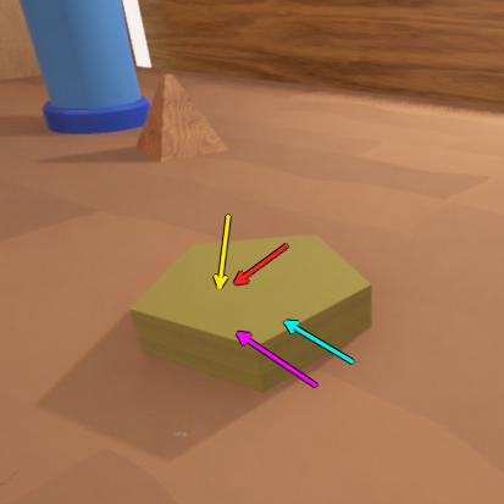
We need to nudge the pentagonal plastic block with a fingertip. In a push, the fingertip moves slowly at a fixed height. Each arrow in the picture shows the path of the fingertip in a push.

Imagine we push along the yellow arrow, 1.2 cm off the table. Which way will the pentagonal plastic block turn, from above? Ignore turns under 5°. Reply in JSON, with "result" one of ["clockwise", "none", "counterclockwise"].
{"result": "counterclockwise"}
